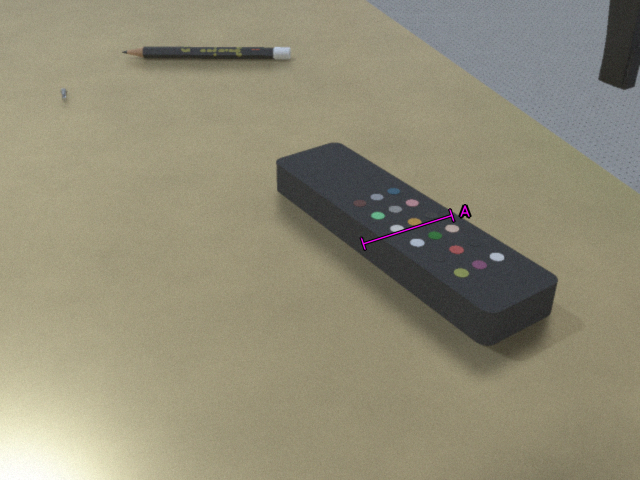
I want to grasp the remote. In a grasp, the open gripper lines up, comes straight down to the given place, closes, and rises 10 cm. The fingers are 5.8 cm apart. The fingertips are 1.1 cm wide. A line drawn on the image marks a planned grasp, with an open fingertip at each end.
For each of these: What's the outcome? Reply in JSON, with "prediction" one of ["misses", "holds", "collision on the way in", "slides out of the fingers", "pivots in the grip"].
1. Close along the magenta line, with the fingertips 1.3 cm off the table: {"prediction": "holds"}
